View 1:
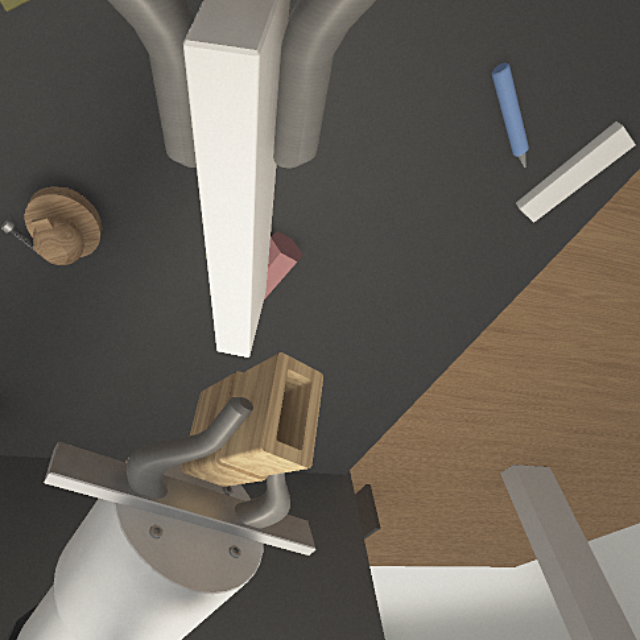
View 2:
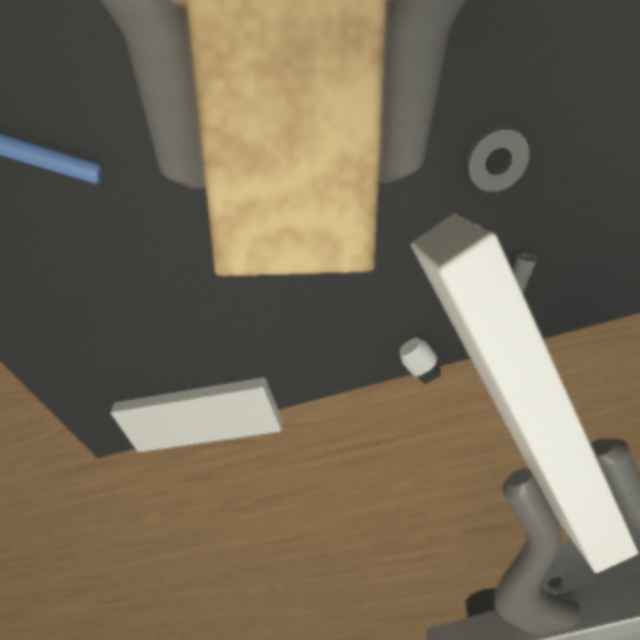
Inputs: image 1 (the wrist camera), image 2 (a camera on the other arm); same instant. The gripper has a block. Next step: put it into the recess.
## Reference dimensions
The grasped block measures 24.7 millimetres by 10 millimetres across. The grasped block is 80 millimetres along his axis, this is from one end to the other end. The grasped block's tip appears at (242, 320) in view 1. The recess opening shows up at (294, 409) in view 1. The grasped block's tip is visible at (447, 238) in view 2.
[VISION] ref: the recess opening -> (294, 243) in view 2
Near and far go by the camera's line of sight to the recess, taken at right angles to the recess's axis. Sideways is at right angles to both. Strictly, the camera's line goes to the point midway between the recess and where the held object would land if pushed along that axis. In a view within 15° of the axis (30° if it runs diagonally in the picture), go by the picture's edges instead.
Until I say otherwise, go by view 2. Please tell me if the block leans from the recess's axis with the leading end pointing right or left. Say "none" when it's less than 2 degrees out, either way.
left

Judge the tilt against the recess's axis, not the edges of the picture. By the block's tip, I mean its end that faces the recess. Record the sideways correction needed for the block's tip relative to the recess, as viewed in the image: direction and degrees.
Right, 33°

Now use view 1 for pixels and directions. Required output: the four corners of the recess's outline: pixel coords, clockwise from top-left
(288, 368), (312, 380), (302, 451), (275, 440)

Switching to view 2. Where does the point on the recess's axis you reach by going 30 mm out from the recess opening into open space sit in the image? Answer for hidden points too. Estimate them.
(299, 423)

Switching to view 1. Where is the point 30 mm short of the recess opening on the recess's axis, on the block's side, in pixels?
(365, 384)

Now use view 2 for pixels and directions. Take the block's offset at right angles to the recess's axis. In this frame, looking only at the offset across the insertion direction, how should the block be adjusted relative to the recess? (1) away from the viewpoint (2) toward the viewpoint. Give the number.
2

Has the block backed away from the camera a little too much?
Yes

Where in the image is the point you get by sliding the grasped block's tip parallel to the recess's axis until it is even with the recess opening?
(450, 216)

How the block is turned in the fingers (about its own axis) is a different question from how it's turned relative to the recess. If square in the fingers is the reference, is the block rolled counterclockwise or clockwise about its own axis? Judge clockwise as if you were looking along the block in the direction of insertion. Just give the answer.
clockwise

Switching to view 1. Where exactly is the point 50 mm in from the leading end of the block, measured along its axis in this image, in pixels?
(242, 182)

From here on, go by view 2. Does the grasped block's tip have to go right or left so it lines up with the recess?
left

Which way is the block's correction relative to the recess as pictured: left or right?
Left

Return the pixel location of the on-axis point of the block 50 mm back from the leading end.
(548, 442)

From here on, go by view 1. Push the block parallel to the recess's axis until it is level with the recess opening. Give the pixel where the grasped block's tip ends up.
(236, 324)

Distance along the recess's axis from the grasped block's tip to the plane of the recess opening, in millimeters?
4 mm

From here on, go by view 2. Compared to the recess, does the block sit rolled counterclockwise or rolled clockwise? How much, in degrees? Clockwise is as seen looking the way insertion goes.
clockwise, 2 degrees

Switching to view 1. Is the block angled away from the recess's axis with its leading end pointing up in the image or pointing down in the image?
down

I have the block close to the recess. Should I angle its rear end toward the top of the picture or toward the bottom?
Bottom
